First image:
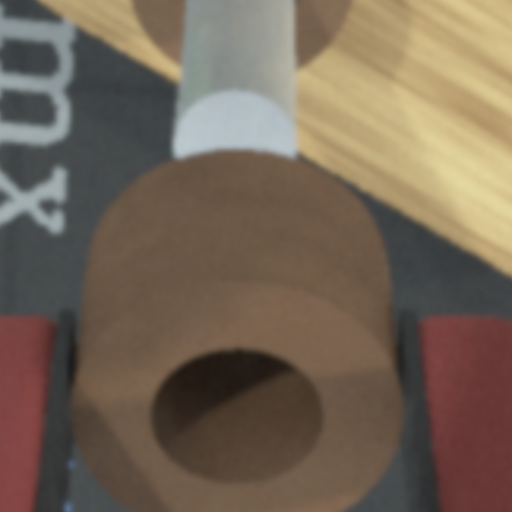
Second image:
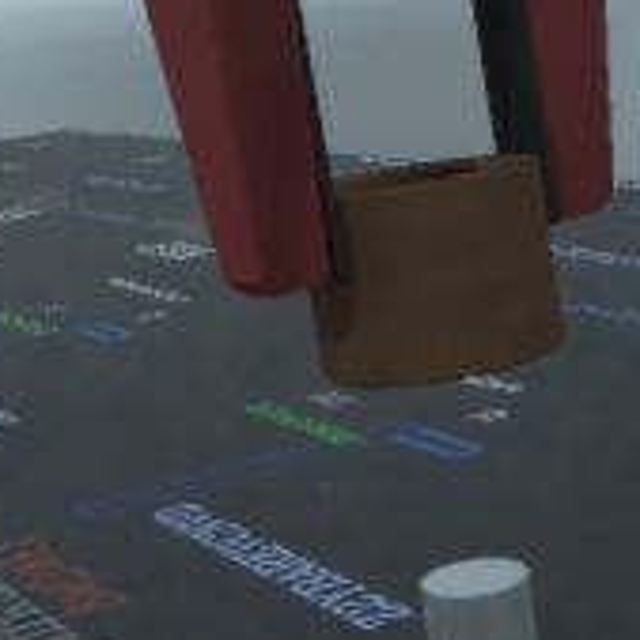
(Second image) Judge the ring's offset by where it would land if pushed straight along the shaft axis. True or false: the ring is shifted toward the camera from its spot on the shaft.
True

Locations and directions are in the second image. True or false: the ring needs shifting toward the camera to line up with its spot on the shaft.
False

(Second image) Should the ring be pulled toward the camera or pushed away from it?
pushed

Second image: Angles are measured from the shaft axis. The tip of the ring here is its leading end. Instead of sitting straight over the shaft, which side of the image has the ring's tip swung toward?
Right

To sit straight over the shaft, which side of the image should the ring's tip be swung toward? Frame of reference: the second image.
Left

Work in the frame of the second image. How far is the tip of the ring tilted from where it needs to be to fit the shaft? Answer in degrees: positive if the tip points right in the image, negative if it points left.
+2°
